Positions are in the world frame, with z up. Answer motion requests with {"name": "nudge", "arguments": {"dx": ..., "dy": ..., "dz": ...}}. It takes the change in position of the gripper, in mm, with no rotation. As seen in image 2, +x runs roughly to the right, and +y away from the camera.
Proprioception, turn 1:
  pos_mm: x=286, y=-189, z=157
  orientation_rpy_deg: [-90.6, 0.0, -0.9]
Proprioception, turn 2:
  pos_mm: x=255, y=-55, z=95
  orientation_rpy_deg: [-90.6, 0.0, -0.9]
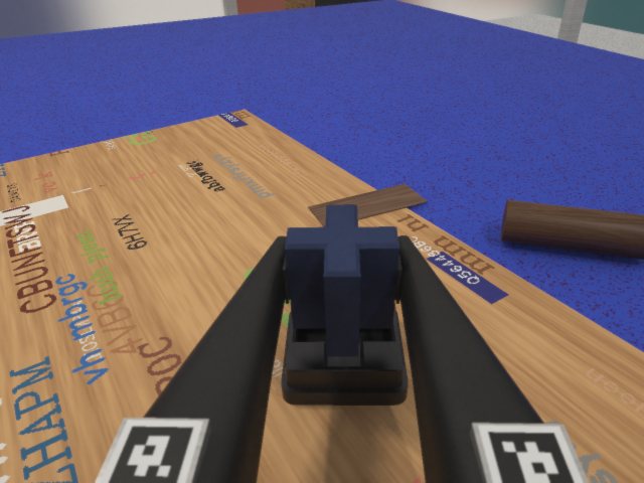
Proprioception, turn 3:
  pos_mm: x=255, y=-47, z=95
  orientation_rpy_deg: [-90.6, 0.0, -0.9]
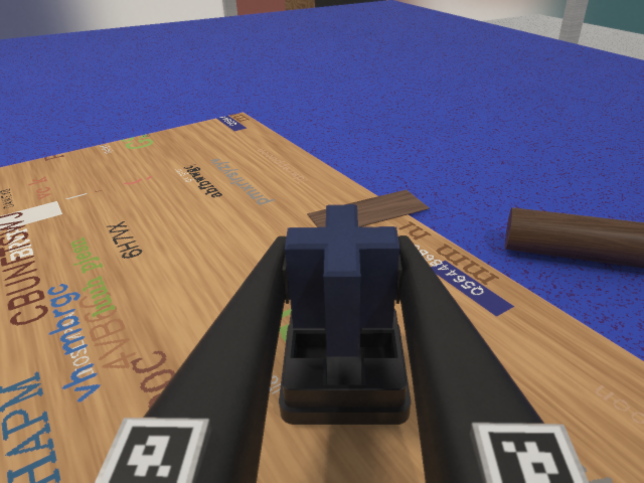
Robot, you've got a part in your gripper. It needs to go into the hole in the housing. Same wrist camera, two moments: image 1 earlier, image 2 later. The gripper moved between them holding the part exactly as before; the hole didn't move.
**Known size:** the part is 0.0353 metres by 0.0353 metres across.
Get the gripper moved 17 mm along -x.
{"name": "nudge", "arguments": {"dx": -17, "dy": 0, "dz": 0}}
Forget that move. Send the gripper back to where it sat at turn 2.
{"name": "nudge", "arguments": {"dx": 0, "dy": -8, "dz": 0}}
